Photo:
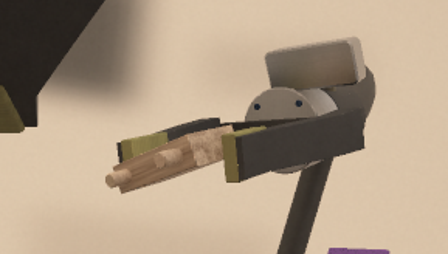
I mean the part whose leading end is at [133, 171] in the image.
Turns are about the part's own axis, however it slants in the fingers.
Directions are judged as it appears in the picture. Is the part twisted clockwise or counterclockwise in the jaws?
counterclockwise

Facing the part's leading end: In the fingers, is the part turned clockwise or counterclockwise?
counterclockwise
